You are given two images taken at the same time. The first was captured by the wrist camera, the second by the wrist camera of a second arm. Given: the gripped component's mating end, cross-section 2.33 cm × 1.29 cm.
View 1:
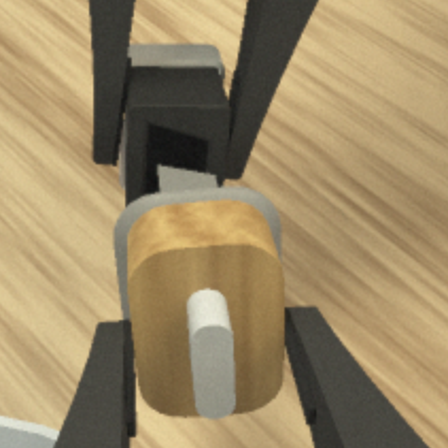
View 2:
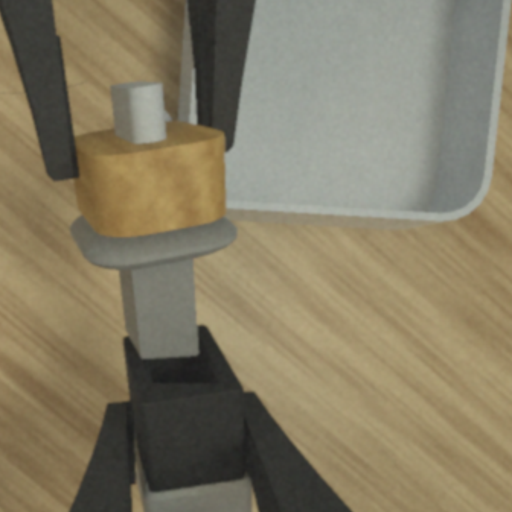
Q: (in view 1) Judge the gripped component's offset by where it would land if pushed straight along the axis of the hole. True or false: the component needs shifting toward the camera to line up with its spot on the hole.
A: True
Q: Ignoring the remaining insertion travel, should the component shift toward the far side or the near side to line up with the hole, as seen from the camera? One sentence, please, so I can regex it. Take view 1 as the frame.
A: It should shift toward the near side.
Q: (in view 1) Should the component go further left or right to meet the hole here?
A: left
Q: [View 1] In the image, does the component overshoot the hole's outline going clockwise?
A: No.
